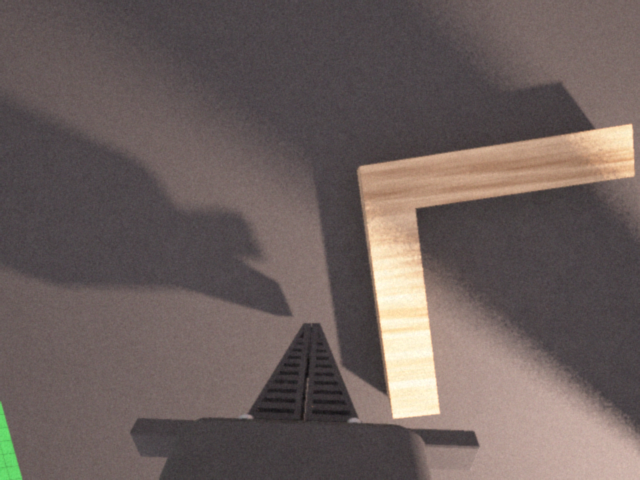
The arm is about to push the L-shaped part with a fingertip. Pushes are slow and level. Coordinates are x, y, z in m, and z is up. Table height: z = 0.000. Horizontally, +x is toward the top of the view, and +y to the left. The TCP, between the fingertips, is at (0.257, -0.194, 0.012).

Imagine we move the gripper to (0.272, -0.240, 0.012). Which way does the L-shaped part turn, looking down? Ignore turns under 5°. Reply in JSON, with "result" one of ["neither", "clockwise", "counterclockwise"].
{"result": "counterclockwise"}

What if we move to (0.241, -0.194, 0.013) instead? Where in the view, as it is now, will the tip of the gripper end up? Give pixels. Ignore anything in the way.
(312, 365)

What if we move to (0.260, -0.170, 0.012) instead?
(260, 326)
